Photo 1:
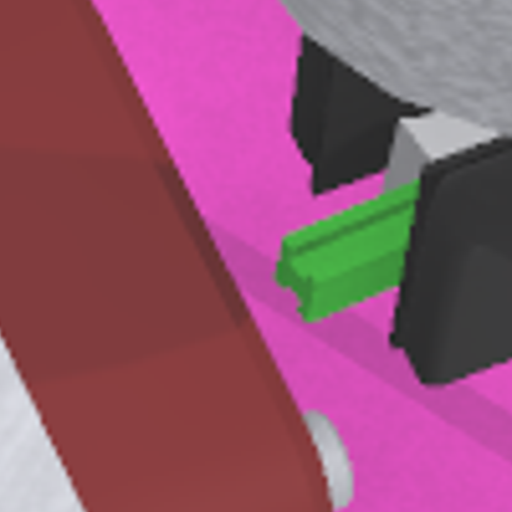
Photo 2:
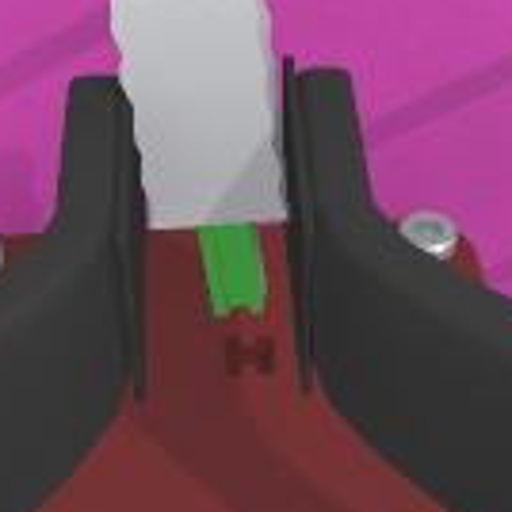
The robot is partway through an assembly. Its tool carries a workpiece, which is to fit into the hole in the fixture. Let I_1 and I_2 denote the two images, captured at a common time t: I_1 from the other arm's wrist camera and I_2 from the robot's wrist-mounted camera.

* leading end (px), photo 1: (294, 281)
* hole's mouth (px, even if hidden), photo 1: (167, 352)
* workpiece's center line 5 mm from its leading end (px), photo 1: (357, 254)
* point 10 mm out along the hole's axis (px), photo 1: (305, 300)
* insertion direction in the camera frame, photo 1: [-0.93, 0.36, -0.10]
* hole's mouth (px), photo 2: (249, 355)
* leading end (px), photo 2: (240, 299)
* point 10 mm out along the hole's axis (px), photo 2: (247, 279)
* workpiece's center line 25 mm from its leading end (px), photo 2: (197, 48)
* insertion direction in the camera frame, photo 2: [-0.06, 0.77, 0.63]
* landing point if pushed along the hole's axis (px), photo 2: (243, 369)
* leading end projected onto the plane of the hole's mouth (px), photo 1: (165, 329)
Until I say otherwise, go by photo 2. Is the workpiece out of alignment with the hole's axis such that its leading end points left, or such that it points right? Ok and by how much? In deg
right, 7°
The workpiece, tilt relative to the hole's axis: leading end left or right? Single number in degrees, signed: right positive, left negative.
+7
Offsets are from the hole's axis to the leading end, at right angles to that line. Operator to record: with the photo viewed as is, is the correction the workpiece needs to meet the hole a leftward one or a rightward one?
Rightward
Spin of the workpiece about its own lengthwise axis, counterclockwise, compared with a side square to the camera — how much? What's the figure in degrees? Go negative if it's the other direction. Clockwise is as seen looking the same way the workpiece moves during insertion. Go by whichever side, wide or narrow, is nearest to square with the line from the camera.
-9
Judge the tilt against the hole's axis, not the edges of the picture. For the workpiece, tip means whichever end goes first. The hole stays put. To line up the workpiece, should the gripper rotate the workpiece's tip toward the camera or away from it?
Rotate the tip 8° away from the camera.
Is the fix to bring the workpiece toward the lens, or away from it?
Away from the lens, 1.9 mm.
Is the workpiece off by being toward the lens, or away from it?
Toward the lens, 1.9 mm.
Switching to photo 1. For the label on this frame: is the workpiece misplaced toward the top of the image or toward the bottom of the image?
Top
